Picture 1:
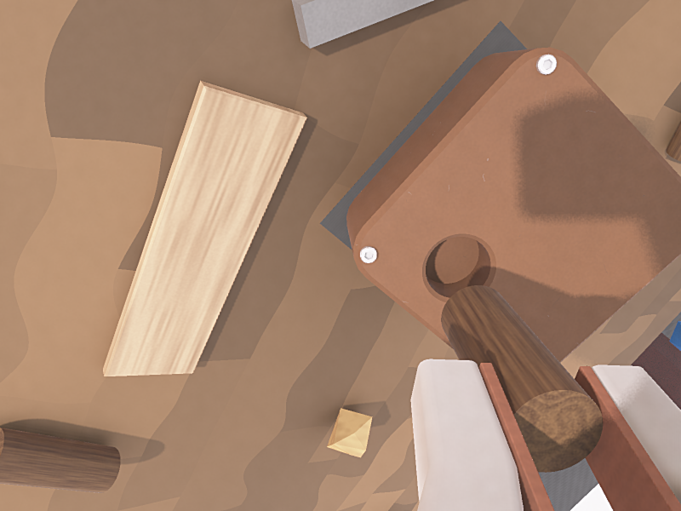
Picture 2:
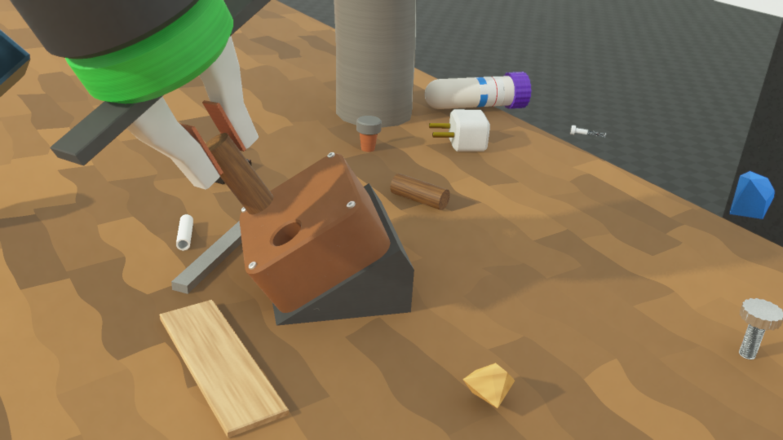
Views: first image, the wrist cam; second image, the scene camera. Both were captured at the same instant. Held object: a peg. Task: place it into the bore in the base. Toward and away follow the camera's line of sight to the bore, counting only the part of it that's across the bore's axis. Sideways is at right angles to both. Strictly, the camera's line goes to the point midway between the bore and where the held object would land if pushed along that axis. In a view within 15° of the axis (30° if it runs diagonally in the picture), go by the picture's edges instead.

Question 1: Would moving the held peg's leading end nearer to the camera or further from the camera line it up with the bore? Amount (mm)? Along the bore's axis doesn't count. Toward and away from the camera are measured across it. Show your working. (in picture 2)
Picture 2: tip at [260, 204], bore at [285, 232]
Picture 1: tip at [474, 316], bore at [459, 269]
Let g be the gap along the axis, d the offset away from picture 2's camera, and s the offset to the right in picture 2
s ≈ -1.0 mm
In picture 2 it looks 18.3 mm out along the axis: 0.88 g + 0.47 d = 18.3
In picture 1 it looks -3.3 mm across the axis (right is positive): 0.92 d + 0.4 s = -3.3
Solving: g = 22.5 mm, d = -3.2 mm
Final answer: Further, 3.2 mm
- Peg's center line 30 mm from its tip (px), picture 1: [530, 398]
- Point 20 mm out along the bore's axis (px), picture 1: [482, 301]
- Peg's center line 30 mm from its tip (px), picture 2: [225, 157]
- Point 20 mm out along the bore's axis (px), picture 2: [263, 204]
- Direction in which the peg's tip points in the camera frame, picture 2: [0.46, 0.72, 0.53]
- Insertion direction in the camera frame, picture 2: [0.47, 0.70, 0.53]
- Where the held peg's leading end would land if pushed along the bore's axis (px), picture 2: [285, 236]
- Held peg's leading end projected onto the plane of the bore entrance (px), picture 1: [449, 278]
